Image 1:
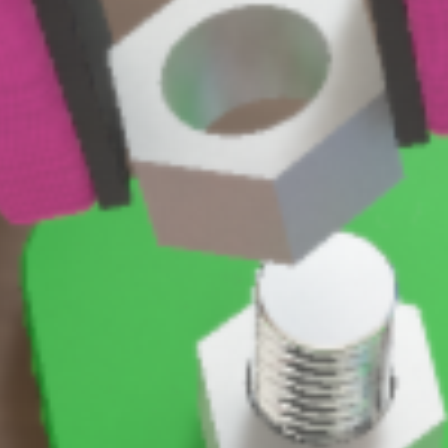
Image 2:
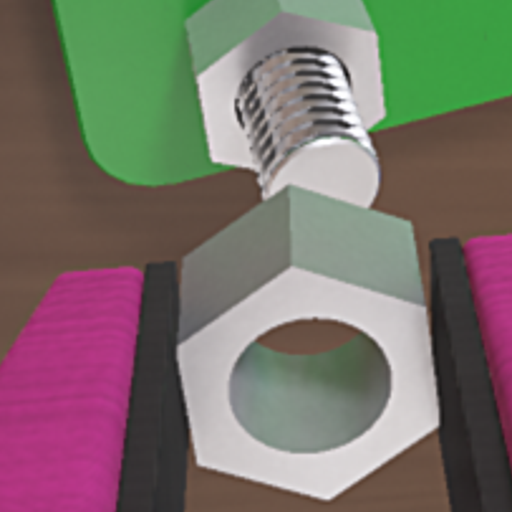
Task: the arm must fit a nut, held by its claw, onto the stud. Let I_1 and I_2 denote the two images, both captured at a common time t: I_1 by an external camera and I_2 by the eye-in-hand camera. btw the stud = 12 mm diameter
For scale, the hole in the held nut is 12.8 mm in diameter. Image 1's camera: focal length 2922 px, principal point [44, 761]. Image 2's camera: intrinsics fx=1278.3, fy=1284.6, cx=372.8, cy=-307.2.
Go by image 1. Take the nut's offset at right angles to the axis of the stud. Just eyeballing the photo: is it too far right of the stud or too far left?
It's too far left.
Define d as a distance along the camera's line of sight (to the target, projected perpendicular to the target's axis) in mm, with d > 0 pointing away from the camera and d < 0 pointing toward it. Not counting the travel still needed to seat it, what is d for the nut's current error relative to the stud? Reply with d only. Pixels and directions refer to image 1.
1.9
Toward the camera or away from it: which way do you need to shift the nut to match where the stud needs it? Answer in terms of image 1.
Toward
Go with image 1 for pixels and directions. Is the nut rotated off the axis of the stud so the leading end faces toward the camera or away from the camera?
toward
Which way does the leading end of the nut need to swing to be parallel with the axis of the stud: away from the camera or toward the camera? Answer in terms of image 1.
away
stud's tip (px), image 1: [327, 287]
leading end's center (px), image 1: [267, 160]
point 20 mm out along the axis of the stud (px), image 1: [338, 136]
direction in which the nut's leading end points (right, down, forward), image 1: [0.23, 0.49, 0.84]
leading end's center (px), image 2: [305, 292]
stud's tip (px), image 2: [324, 189]
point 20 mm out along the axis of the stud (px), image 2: [379, 360]
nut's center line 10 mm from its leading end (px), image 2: [310, 384]
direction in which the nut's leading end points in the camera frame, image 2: [-0.09, -0.26, 0.96]
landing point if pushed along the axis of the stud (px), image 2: [273, 177]
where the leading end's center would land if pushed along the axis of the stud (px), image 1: [263, 265]
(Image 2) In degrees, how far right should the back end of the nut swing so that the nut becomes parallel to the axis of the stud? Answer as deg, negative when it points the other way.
8.7
